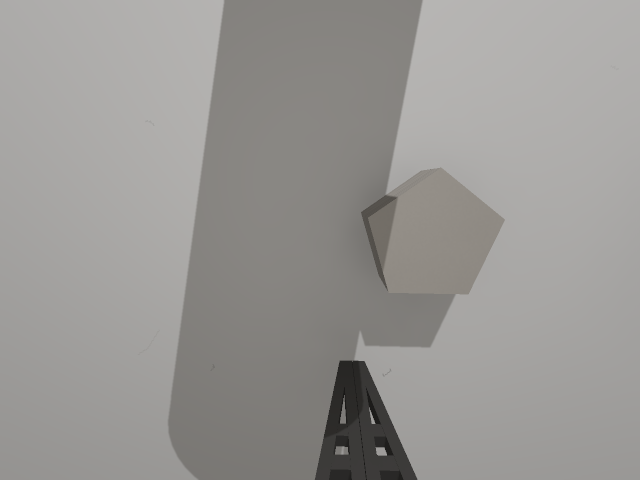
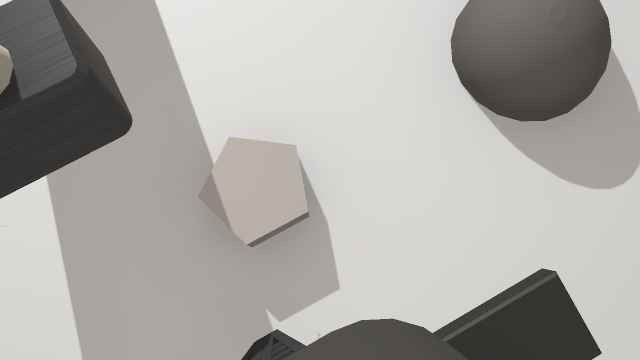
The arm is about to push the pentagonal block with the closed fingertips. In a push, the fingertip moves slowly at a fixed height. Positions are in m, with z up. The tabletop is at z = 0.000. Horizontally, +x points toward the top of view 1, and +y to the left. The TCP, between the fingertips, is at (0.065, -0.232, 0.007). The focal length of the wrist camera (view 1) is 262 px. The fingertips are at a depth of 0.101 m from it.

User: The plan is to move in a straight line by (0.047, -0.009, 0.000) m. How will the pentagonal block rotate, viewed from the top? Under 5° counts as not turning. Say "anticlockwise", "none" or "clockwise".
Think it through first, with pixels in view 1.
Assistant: The push goes from (351, 365) to (381, 247).
In view 1, it goes mostly up.
The center of mass is at (424, 235).
The push's line passes left of the center of mass.
Pushing up, left of the center of mass, turns it clockwise.
Answer: clockwise
